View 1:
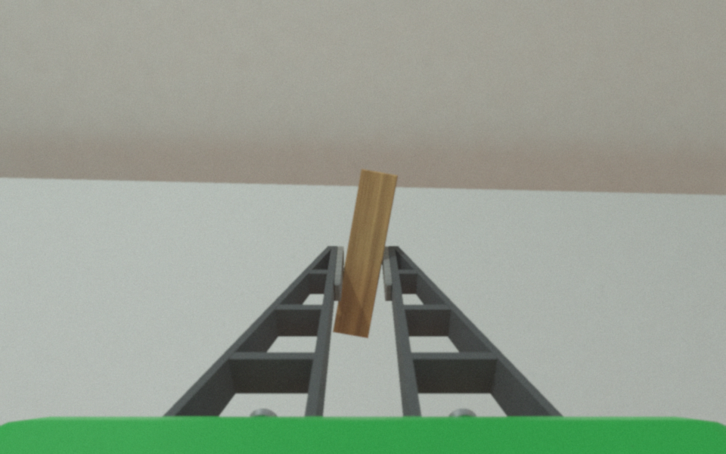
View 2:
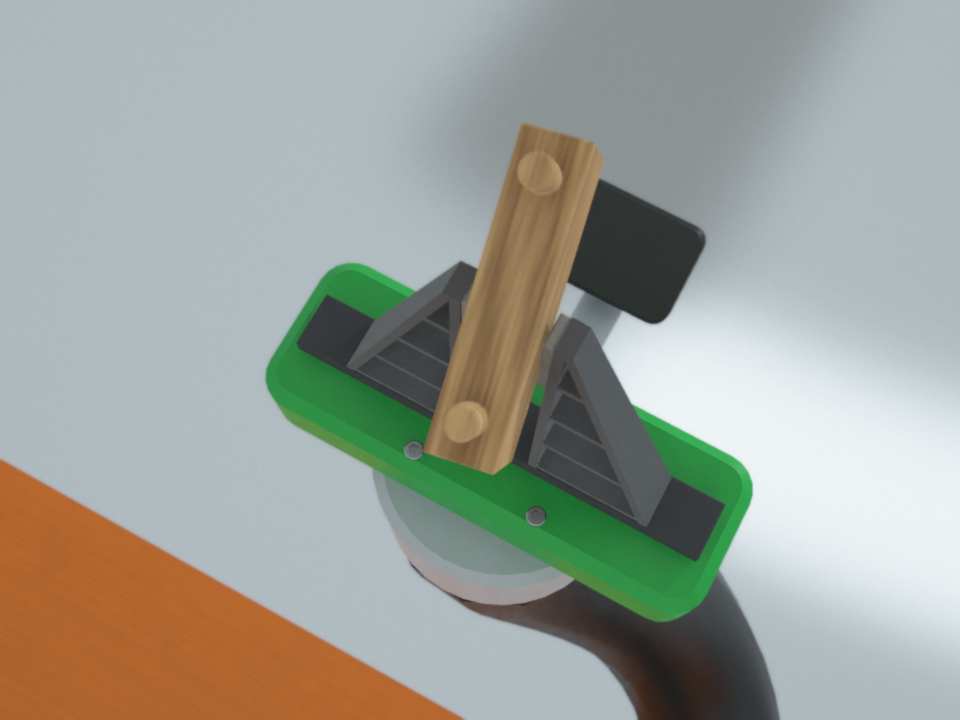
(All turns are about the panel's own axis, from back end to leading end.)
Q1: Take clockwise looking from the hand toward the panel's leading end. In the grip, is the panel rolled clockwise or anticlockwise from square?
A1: clockwise
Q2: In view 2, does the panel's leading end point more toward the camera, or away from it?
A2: toward
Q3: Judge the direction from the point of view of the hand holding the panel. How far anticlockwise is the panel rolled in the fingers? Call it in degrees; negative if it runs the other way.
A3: -10
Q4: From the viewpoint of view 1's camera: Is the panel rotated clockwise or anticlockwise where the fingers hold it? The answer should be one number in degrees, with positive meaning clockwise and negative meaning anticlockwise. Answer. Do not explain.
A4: 10
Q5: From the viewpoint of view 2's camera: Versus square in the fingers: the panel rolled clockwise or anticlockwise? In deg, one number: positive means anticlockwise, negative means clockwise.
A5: 10
